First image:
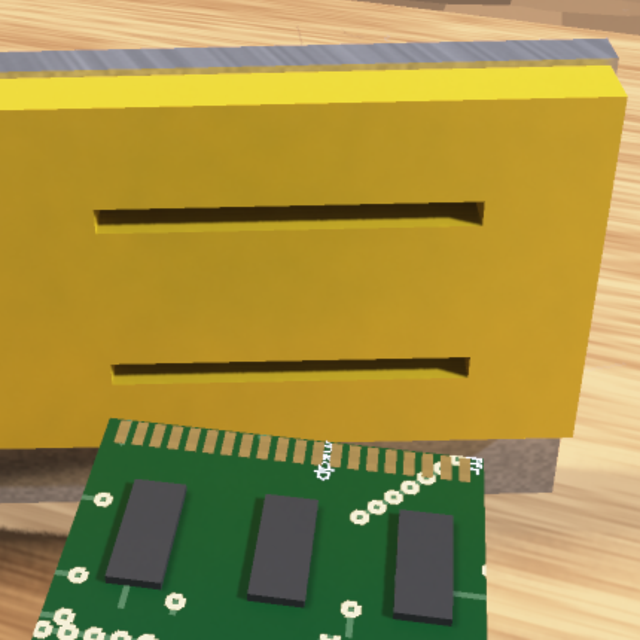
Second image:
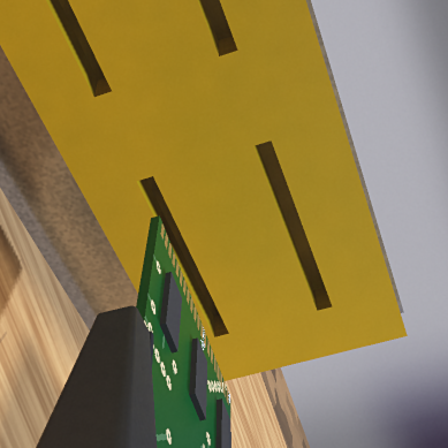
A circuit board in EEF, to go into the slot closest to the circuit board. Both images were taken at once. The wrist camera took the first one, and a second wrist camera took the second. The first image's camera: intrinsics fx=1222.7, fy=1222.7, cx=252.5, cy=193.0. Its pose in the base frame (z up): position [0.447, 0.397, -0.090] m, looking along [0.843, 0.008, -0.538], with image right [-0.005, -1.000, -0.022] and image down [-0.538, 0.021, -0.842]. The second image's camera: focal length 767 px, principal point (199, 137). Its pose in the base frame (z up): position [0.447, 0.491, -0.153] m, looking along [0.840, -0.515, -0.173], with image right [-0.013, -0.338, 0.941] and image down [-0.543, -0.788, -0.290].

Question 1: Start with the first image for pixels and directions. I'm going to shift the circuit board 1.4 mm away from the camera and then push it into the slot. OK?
Not yet. Swing the circuit board's rear end 8° right, pivoting on its leading end. Then make that move, and guide it straight in.
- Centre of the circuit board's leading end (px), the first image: (293, 441)
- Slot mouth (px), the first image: (290, 371)
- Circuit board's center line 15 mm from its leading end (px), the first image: (276, 544)
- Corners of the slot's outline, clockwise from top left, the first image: (110, 364), (470, 357), (468, 377), (112, 384)
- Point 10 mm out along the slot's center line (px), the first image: (292, 428)
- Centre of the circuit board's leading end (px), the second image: (193, 311)
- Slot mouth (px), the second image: (186, 262)
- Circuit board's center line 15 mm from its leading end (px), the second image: (189, 368)
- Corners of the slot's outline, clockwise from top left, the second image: (136, 181), (153, 176), (229, 333), (214, 337)
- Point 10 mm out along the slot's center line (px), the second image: (186, 299)
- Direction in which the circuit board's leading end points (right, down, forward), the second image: [0.03, -0.42, 0.91]
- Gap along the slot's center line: 13.6 mm
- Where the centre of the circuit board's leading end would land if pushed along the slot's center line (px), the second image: (192, 261)
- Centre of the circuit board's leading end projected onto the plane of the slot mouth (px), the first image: (289, 362)
